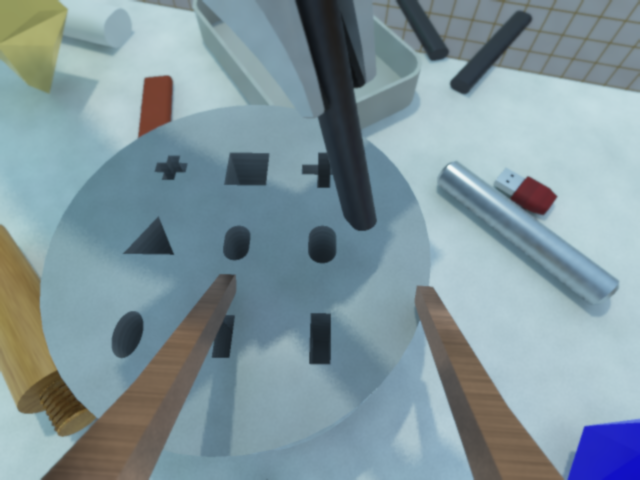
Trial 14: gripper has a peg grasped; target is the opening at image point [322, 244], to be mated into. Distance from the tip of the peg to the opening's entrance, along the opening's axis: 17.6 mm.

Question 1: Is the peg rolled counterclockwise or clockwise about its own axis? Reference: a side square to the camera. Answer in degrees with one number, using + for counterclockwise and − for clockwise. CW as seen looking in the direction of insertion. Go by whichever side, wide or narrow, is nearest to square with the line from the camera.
22
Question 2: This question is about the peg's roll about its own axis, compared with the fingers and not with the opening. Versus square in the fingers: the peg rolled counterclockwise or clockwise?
clockwise
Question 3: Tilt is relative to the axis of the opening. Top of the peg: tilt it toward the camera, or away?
Toward
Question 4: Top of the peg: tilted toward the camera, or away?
Away
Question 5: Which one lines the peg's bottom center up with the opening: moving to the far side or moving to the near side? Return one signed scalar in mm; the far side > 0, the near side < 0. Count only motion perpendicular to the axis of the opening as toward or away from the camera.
-2.5
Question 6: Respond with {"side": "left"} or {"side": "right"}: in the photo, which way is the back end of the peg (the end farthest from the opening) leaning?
{"side": "left"}
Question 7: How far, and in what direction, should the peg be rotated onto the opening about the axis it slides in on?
29 degrees clockwise
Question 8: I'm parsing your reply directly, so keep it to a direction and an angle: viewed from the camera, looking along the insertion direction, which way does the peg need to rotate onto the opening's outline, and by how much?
clockwise 29°
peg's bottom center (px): (359, 217)
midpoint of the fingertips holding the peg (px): (340, 98)
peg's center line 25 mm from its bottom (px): (346, 157)
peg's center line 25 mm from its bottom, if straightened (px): (367, 171)
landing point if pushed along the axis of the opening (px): (355, 241)
